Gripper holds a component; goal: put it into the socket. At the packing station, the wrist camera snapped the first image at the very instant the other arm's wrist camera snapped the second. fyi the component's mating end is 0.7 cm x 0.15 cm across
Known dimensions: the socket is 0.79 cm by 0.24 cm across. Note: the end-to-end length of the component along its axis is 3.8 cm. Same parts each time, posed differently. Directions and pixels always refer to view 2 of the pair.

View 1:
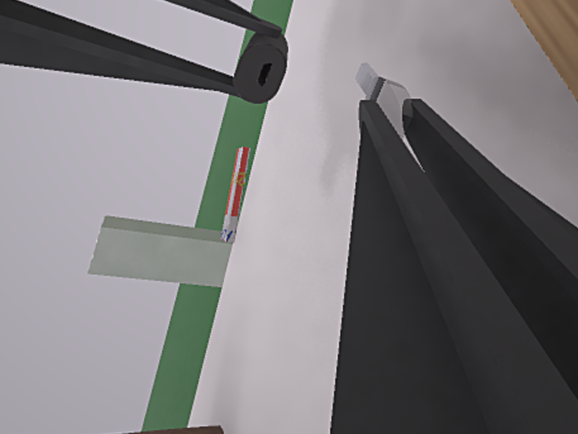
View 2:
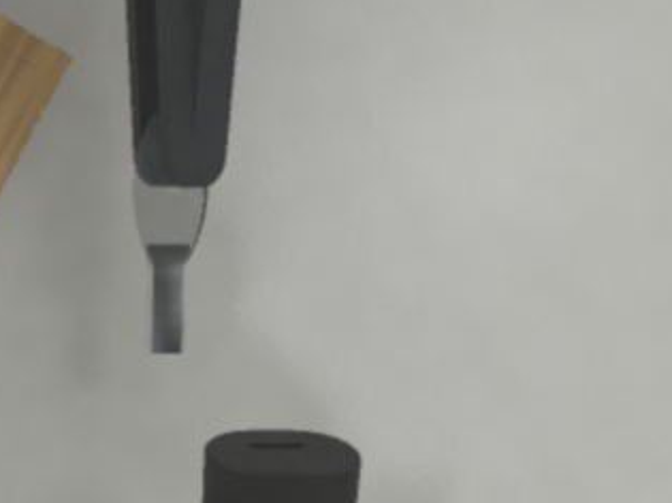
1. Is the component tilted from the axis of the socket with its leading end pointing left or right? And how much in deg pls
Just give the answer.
0°

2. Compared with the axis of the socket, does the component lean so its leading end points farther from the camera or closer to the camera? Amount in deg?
5° closer

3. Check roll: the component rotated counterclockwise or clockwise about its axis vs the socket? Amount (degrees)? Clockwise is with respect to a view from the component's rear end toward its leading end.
1° counterclockwise
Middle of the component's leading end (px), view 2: (166, 353)

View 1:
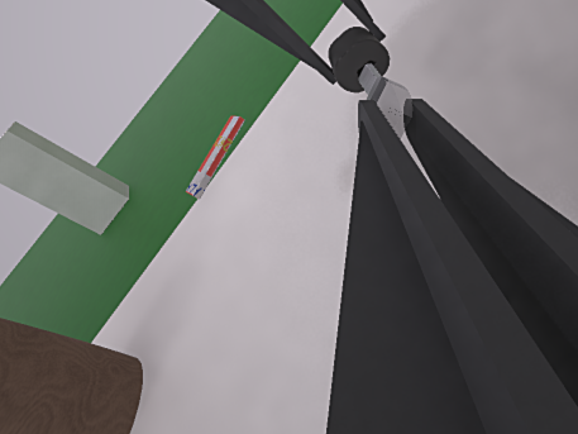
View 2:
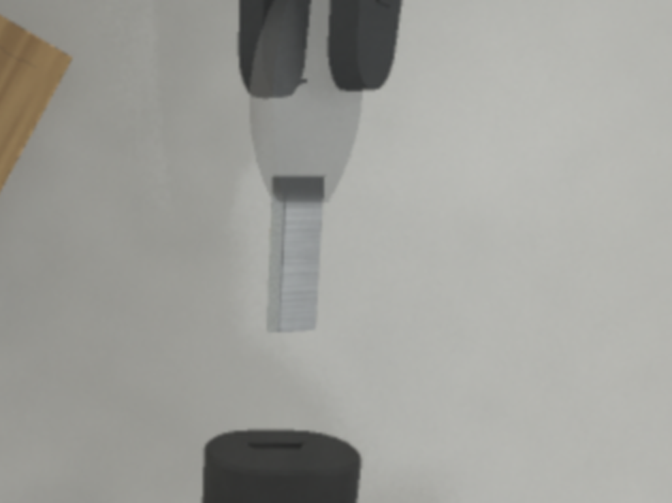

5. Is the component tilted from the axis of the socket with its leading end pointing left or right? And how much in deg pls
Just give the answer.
1° right

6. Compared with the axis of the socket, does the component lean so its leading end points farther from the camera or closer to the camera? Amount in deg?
3° closer

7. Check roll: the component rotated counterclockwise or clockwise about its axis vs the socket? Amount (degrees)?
22° counterclockwise
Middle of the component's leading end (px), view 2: (294, 330)
